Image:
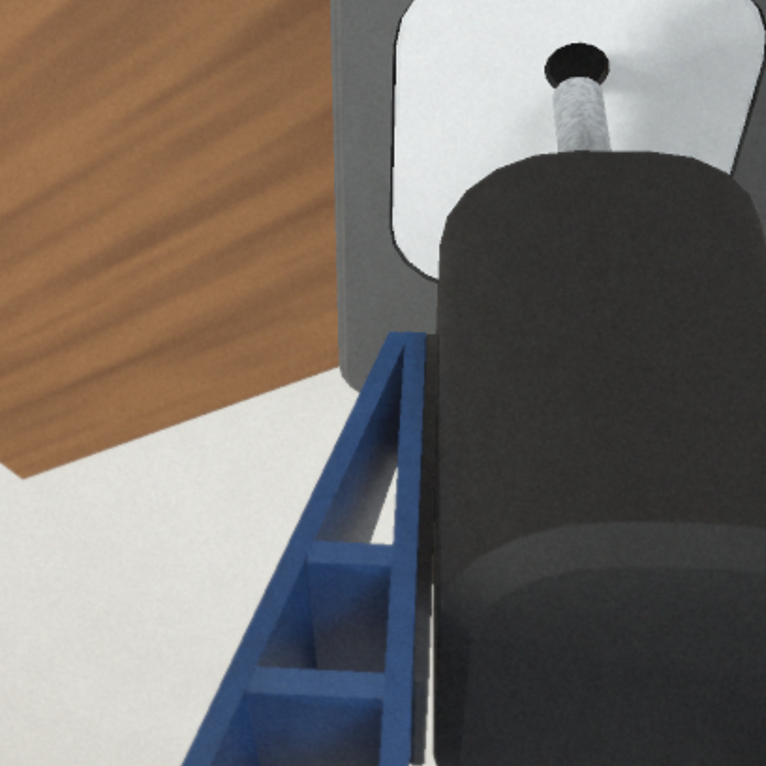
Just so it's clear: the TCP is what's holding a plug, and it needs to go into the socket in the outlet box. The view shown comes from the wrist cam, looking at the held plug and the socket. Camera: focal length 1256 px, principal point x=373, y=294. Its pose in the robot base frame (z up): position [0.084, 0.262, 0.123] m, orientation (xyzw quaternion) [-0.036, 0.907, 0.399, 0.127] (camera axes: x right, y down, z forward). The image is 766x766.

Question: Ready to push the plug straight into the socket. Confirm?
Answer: Not yet. Swing the plug's back end 2 degrees away from the camera, pivoting on its tip. Then guide it straight in.
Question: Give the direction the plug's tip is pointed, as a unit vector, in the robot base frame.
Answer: [0.23, 0.03, -0.97]
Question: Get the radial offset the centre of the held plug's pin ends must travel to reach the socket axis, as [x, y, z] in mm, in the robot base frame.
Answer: [0.0, -0.3, 0.0]
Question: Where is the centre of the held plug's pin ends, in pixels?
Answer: x=565, y=178
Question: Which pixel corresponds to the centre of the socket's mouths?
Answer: x=564, y=150
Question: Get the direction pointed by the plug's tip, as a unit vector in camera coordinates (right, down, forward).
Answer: [0.03, -0.71, 0.70]
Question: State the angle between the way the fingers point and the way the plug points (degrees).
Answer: 3 degrees
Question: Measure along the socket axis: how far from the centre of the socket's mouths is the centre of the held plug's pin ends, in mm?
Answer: 4 mm
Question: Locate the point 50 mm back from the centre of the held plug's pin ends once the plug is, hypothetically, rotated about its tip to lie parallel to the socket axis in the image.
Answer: x=599, y=695
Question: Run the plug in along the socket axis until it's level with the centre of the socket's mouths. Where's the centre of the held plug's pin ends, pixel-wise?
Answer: x=564, y=152
